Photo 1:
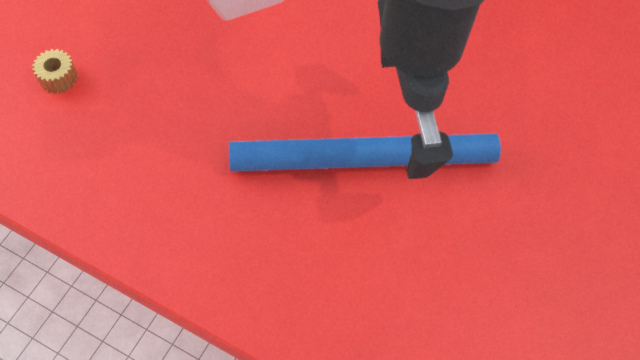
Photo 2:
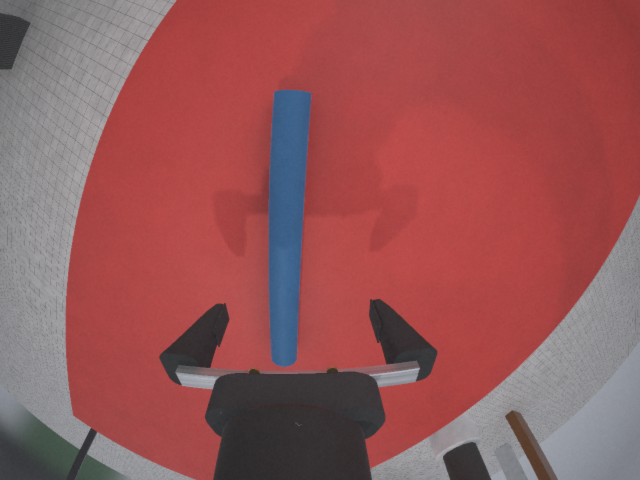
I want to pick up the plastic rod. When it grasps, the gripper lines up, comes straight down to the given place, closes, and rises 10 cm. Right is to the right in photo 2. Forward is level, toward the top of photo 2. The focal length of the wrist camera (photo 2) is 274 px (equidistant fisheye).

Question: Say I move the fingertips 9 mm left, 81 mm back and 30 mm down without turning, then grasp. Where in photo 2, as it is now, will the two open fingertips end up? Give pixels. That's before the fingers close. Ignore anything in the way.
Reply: (242, 361) and (343, 359)

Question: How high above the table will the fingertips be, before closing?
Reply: 15 mm

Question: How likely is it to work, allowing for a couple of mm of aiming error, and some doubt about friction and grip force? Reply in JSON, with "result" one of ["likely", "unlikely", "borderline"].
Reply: {"result": "borderline"}
